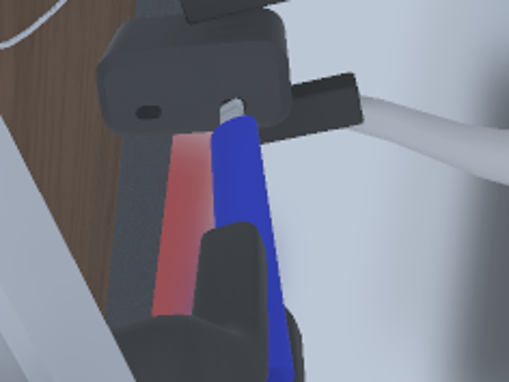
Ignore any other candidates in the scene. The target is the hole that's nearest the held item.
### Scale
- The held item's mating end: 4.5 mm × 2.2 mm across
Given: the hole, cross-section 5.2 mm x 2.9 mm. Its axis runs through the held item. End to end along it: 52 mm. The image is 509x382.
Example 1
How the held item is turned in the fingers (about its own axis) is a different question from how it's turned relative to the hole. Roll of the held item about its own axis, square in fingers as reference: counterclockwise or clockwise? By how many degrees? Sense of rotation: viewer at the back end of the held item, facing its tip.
counterclockwise, 13 degrees

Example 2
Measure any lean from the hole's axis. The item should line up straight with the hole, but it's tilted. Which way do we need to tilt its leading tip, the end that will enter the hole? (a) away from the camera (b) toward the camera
a

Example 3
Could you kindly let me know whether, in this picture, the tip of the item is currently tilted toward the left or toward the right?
The tip is tilted toward the left.

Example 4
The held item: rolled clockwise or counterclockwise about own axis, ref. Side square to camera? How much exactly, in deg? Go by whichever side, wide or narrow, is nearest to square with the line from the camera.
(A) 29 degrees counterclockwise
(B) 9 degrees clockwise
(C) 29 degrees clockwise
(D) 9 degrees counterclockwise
A

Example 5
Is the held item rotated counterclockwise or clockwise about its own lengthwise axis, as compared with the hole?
counterclockwise

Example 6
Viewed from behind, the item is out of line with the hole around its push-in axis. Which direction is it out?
Counterclockwise

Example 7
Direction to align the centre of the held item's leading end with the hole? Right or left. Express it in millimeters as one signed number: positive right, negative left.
0.4

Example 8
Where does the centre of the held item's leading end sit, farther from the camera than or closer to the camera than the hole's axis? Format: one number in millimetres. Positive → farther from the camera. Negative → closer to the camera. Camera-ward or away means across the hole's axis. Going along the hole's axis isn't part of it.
-3.2
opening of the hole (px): [233, 105]
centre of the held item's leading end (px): [231, 106]
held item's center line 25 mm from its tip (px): [241, 208]
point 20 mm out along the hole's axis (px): [229, 161]
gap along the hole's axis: 6.7 mm
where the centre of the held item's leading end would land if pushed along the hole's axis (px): [232, 90]
